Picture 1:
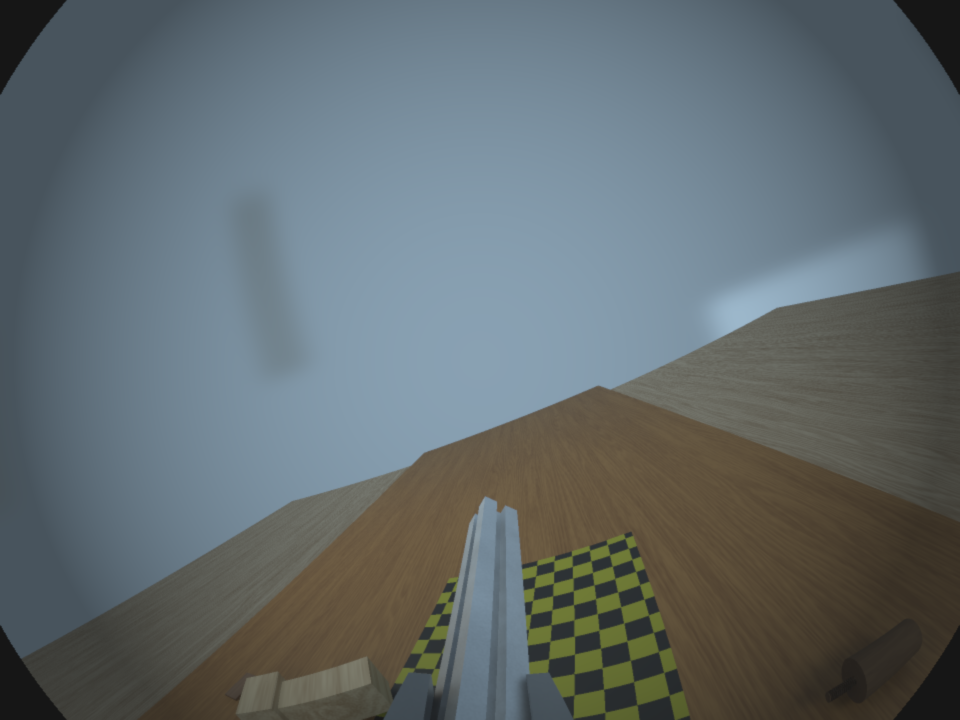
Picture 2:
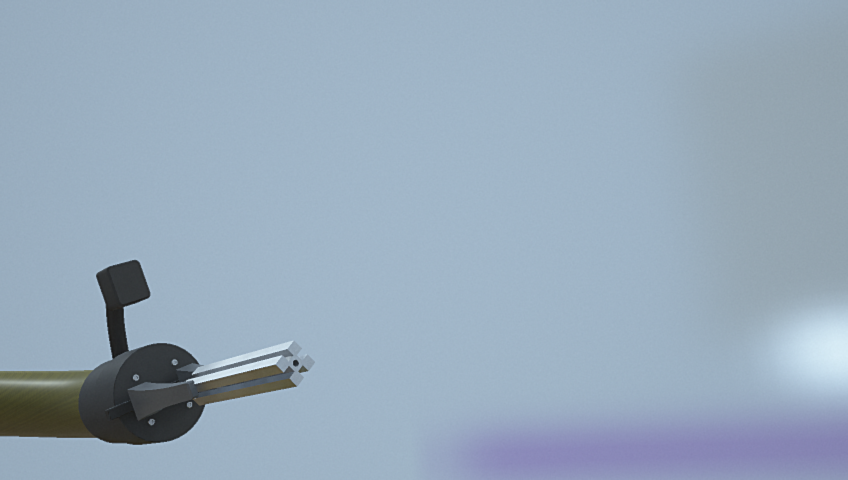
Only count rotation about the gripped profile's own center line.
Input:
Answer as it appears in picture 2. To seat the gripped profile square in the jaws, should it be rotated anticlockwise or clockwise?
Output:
clockwise

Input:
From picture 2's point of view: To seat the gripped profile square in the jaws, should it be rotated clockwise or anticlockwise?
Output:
clockwise

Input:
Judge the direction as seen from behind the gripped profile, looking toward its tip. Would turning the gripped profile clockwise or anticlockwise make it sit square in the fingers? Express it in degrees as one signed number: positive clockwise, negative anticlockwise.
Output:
-26
